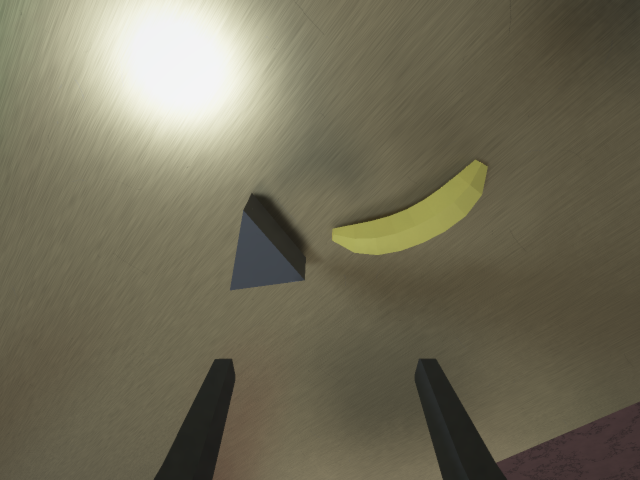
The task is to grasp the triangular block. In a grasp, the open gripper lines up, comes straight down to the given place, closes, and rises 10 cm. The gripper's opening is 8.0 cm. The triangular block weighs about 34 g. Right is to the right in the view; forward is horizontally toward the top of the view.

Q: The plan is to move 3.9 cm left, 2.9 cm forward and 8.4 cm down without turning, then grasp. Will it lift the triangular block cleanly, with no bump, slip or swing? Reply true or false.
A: true

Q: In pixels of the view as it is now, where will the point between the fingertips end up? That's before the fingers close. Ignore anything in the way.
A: [260, 221]

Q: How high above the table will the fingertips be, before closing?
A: 1.3 cm
